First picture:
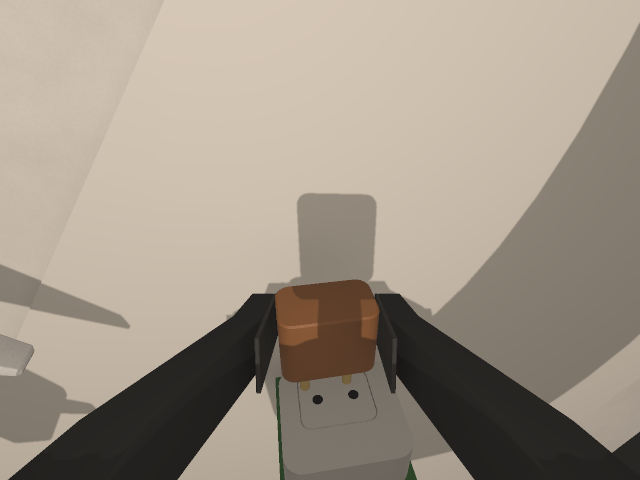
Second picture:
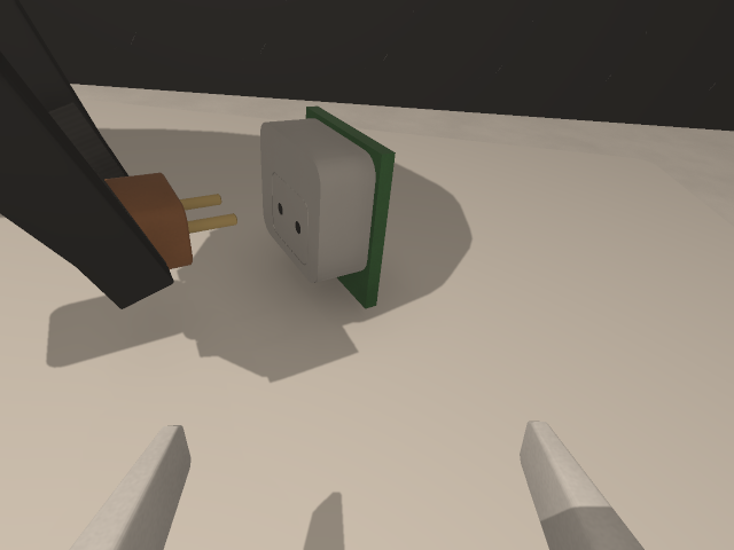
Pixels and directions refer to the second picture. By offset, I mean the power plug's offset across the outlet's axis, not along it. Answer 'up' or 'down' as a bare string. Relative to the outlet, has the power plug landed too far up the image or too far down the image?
up
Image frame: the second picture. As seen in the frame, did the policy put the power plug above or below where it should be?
Above
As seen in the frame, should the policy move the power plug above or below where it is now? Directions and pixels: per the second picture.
Below
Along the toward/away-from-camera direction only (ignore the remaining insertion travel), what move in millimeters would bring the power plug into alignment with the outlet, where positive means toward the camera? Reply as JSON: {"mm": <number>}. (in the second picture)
{"mm": -13}
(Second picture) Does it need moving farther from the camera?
Yes.
